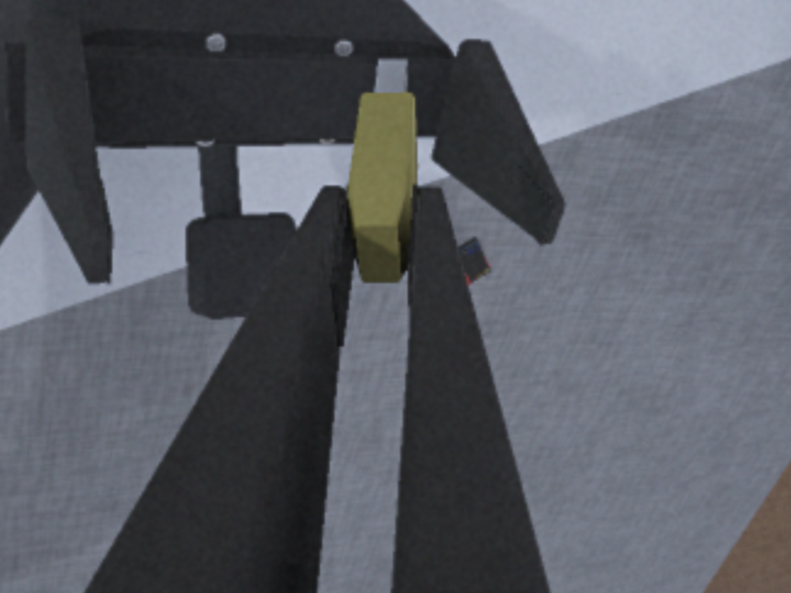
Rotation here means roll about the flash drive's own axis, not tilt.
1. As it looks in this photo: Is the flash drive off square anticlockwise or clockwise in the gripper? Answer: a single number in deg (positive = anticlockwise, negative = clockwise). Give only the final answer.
1
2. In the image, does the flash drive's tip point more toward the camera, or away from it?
Away
